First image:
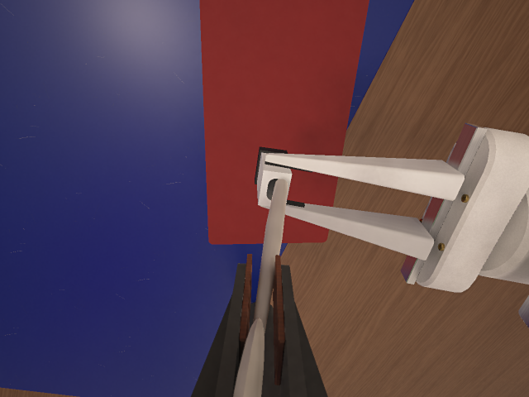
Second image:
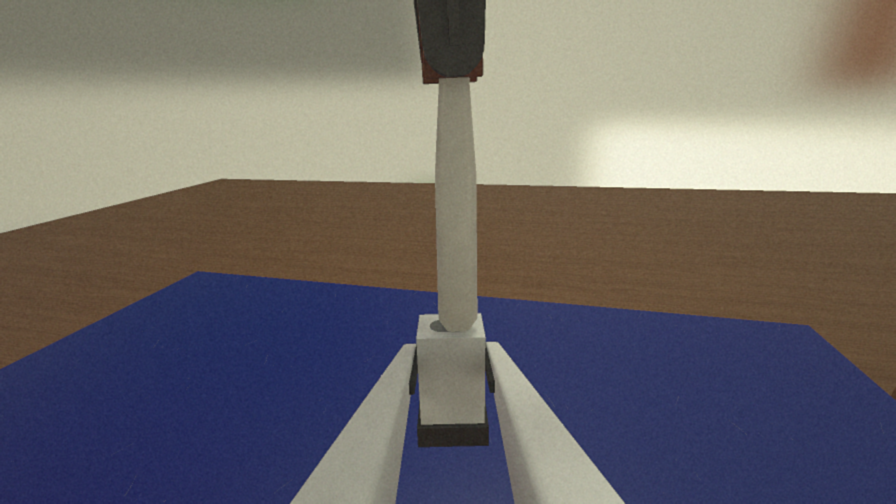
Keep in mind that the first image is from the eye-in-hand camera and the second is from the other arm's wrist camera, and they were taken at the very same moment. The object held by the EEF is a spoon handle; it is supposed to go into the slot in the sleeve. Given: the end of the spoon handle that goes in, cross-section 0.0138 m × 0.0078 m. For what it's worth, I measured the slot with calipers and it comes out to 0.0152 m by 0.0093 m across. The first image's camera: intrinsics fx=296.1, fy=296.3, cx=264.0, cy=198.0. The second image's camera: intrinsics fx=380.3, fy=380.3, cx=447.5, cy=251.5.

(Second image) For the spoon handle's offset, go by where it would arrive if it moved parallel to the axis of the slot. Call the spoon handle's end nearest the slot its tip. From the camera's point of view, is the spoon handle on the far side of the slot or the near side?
The near side
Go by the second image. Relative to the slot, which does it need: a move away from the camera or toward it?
away
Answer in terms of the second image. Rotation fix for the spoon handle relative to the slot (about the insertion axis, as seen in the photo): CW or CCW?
CW
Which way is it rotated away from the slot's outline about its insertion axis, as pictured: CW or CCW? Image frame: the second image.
CCW
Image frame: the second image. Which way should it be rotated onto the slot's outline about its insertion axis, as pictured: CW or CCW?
CW
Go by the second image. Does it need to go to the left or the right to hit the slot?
left
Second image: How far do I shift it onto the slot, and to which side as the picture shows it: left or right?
2.7 mm to the left
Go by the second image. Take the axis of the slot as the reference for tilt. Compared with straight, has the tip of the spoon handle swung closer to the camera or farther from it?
closer
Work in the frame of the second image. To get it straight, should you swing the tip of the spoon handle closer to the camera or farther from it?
farther
